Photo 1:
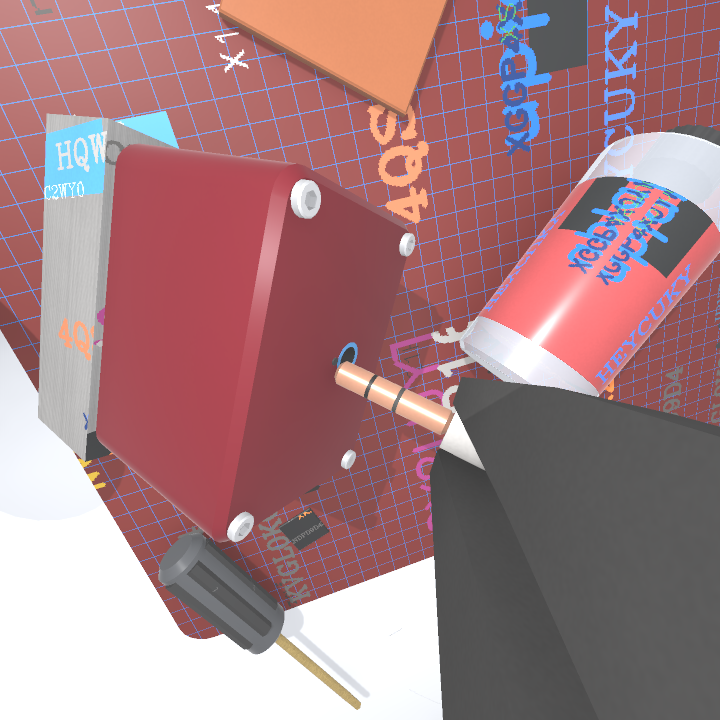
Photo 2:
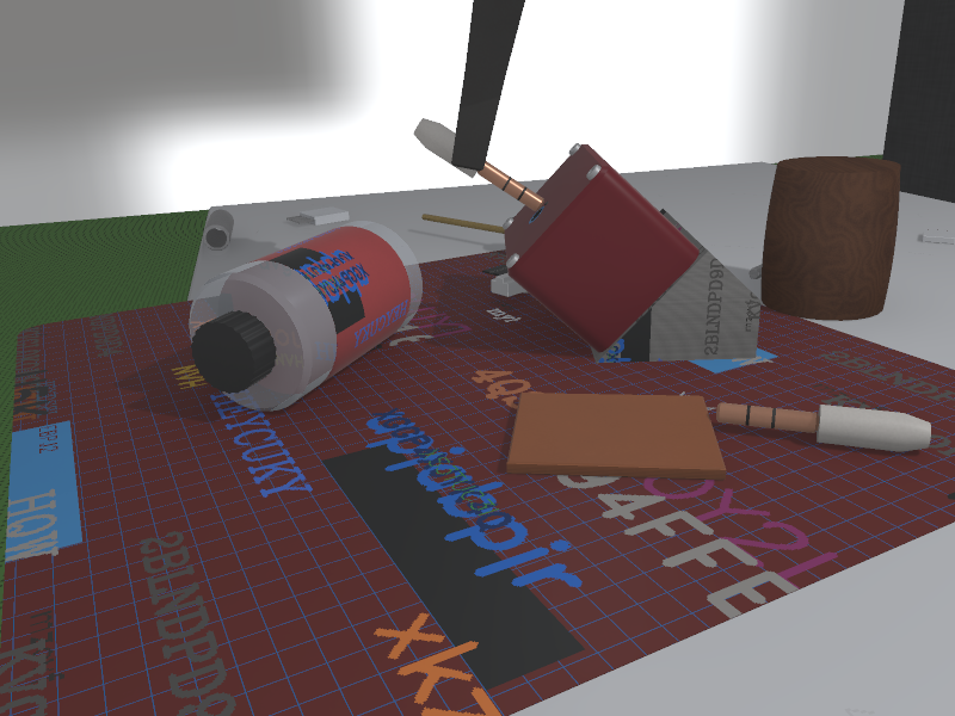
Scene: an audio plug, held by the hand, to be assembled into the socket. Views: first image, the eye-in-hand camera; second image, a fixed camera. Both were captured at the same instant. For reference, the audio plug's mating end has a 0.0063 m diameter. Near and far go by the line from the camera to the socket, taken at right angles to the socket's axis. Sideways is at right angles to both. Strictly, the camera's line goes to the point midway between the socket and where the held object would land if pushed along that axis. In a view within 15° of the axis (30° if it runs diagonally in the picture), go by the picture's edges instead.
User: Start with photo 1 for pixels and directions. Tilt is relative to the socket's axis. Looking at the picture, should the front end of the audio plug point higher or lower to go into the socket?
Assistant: lower
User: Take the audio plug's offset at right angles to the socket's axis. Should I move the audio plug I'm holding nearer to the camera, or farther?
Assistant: I should move it farther.
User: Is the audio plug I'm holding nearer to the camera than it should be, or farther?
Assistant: It's nearer than it should be.
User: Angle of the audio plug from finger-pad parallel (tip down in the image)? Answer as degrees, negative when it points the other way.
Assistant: -6.0
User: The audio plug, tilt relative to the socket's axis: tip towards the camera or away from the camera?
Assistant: Towards
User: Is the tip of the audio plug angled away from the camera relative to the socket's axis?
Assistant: No
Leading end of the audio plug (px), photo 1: [339, 371]
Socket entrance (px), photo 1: [347, 358]
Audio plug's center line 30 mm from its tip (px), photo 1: [449, 424]
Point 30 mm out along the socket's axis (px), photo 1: [455, 403]
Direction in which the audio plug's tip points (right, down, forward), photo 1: [-0.87, -0.41, 0.28]
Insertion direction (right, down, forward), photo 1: [-0.83, -0.34, 0.45]
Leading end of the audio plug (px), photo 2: [541, 206]
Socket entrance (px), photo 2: [536, 215]
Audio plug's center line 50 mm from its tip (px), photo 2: [438, 139]
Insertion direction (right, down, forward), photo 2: [0.75, 0.62, 0.23]
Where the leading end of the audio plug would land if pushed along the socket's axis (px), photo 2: [542, 207]
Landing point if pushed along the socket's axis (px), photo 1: [337, 370]
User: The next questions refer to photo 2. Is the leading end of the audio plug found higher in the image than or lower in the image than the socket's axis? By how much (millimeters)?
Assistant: Higher, 4.0 mm
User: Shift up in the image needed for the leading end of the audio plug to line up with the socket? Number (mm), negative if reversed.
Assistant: -4.0
